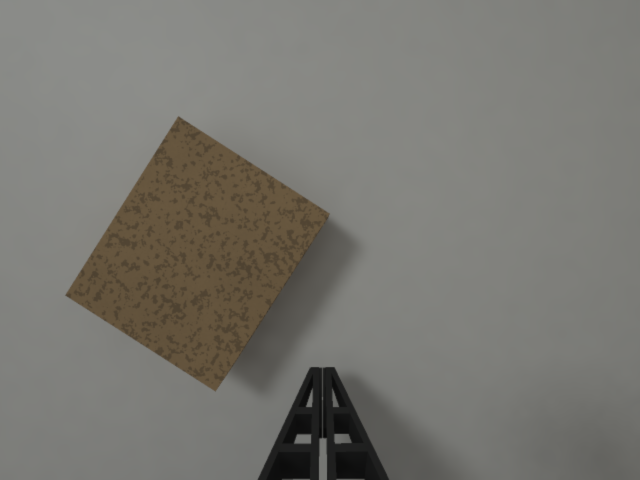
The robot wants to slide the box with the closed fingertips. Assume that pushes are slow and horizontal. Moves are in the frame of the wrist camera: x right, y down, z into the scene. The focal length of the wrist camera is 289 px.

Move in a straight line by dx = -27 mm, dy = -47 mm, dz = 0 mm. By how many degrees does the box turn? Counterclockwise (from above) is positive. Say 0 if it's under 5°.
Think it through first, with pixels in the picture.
The push goes from (322, 372) to (254, 254).
In the picture, it goes mostly up.
The center of mass is at (207, 253).
The push's line passes right of the center of mass.
Pushing up, right of the center of mass, turns it counterclockwise.
Answer: 13

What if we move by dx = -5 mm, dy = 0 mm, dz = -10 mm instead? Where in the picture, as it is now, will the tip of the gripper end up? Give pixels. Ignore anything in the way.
(308, 384)

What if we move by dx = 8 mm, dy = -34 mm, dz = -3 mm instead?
(342, 288)

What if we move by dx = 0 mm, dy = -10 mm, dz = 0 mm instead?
(322, 348)

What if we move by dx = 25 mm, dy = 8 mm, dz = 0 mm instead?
(384, 391)

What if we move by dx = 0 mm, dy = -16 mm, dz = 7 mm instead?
(322, 327)
